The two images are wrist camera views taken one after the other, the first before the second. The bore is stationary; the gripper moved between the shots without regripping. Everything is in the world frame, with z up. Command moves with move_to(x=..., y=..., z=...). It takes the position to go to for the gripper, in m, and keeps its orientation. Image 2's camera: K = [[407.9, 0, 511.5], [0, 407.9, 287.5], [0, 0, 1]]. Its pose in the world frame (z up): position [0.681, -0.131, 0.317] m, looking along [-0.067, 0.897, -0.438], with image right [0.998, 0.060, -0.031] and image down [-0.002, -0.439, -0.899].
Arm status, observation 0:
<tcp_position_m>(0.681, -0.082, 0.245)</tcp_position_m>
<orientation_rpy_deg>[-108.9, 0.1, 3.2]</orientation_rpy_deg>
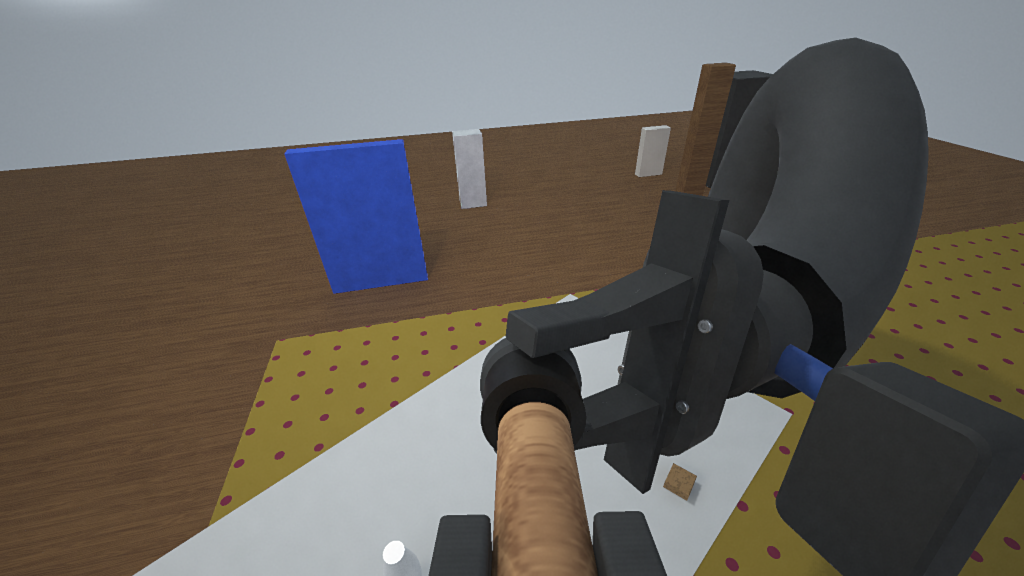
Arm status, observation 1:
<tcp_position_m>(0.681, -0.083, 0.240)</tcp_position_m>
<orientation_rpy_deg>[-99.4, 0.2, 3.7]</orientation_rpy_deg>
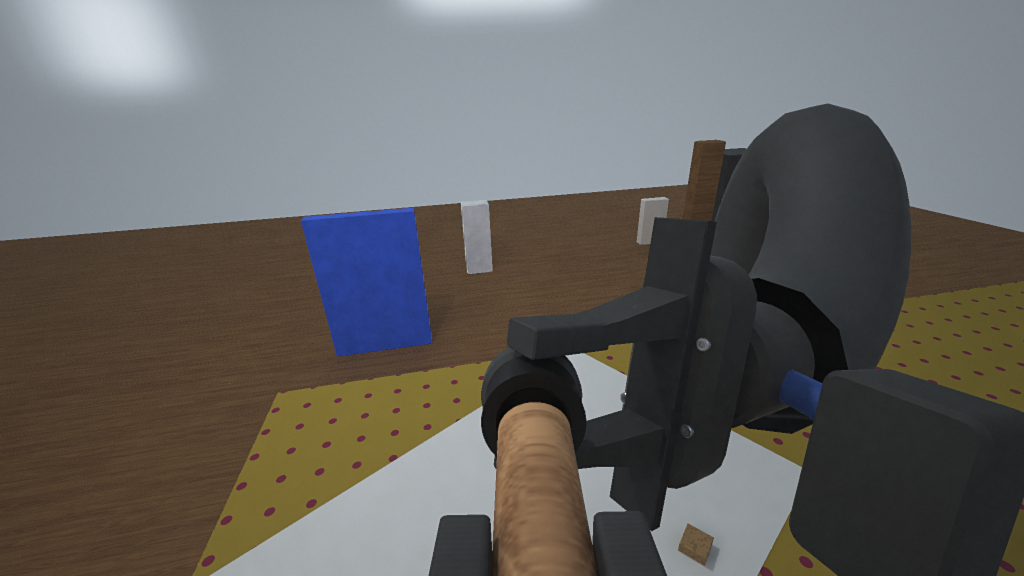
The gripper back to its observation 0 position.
move_to(x=0.681, y=-0.082, z=0.245)

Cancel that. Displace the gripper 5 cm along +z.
move_to(x=0.681, y=-0.083, z=0.290)
